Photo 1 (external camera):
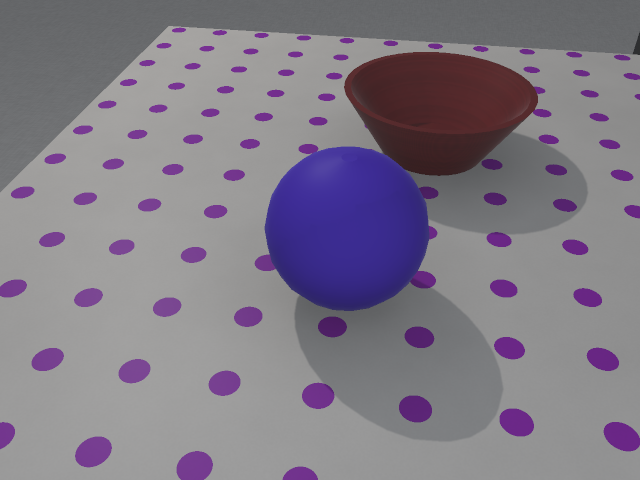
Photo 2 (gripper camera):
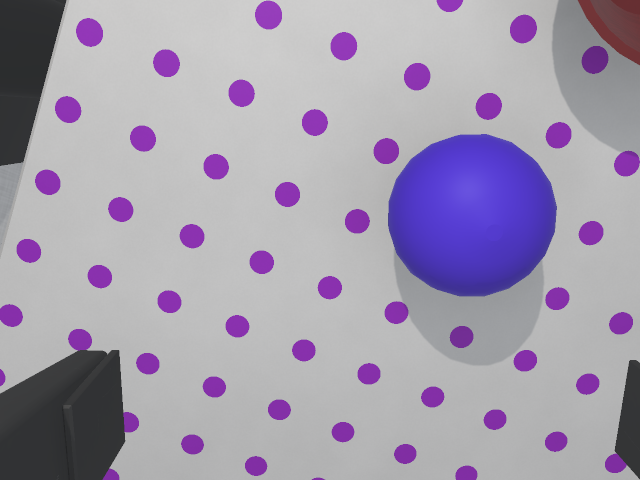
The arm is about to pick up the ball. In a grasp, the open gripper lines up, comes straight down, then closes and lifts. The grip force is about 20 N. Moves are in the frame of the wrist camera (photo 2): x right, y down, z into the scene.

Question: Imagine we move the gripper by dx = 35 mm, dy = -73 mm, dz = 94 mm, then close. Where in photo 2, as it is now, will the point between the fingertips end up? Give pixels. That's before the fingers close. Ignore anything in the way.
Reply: [446, 106]

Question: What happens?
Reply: The fingers miss it, and close on air.

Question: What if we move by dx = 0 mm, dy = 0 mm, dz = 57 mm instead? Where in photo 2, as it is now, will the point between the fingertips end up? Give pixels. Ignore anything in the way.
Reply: [352, 338]

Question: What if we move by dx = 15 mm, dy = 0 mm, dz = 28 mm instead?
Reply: [428, 363]
